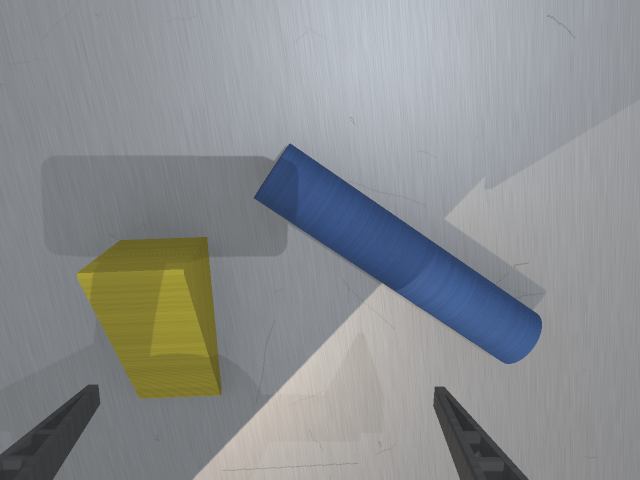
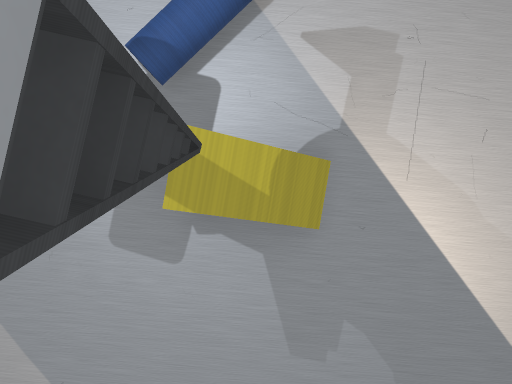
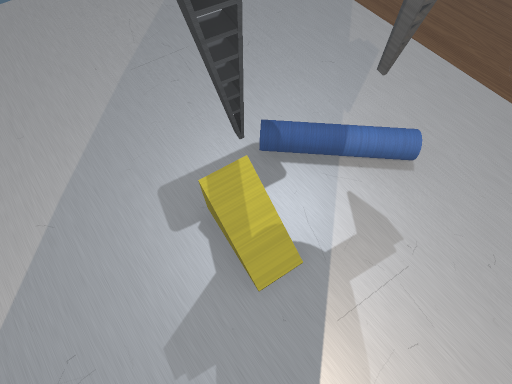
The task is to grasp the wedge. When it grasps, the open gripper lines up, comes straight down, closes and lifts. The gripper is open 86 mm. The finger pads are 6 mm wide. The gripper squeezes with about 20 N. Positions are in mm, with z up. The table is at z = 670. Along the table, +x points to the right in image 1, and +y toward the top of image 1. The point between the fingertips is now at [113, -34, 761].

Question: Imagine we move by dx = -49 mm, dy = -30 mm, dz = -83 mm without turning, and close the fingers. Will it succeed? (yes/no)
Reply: yes
